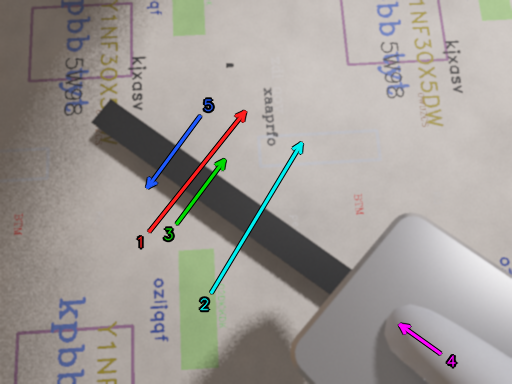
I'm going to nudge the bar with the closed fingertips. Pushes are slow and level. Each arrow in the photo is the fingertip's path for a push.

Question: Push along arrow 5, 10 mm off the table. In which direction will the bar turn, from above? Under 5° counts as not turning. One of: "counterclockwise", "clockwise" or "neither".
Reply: counterclockwise

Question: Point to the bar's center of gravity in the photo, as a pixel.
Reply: (249, 217)
